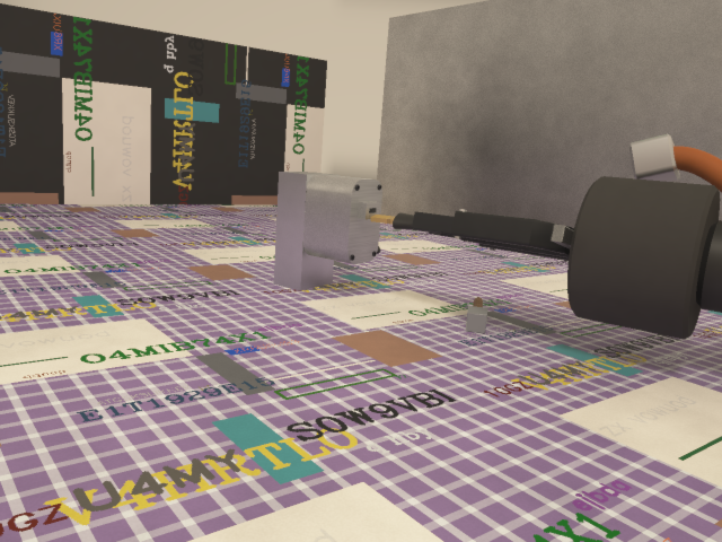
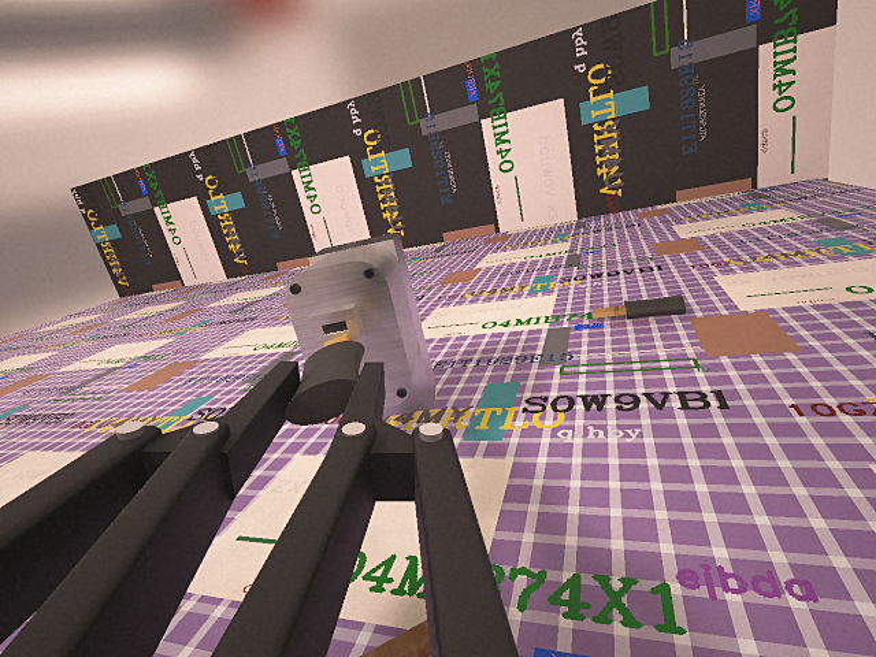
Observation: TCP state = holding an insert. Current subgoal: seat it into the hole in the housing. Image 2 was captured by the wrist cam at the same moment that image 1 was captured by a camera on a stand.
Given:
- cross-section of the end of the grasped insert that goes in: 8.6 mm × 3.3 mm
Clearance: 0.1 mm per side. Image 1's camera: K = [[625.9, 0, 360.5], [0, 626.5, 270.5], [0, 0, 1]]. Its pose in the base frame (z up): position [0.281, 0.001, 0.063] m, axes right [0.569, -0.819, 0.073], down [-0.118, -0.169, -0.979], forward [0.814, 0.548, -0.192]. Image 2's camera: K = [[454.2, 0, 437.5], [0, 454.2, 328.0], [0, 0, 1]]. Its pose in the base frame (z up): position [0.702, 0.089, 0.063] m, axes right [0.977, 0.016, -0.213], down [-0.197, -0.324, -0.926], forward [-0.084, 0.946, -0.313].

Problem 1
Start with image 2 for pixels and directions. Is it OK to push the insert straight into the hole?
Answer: No. Tilt the insert's rear end 9° left and 2° down in the image, pivoting on its tip. Roll it 10° clockwise, as seen from its rear end. Move the insert 1 mm left and 5 mm up in the image. Then slide it straight in.
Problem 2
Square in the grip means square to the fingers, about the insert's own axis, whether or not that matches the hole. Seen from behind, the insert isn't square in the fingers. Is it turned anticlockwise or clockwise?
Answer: anticlockwise
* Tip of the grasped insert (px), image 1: (373, 217)
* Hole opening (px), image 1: (372, 210)
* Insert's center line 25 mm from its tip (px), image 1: (406, 221)
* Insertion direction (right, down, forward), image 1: [-0.82, -0.17, 0.55]
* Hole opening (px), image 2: (334, 327)
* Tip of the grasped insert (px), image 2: (338, 341)
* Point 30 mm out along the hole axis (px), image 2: (311, 360)
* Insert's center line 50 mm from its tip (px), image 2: (324, 400)
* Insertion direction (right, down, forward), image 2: [0.02, -0.32, 0.95]
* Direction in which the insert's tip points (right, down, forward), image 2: [-0.13, -0.28, 0.95]
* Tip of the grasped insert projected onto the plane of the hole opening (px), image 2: (338, 340)
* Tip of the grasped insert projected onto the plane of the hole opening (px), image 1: (372, 217)
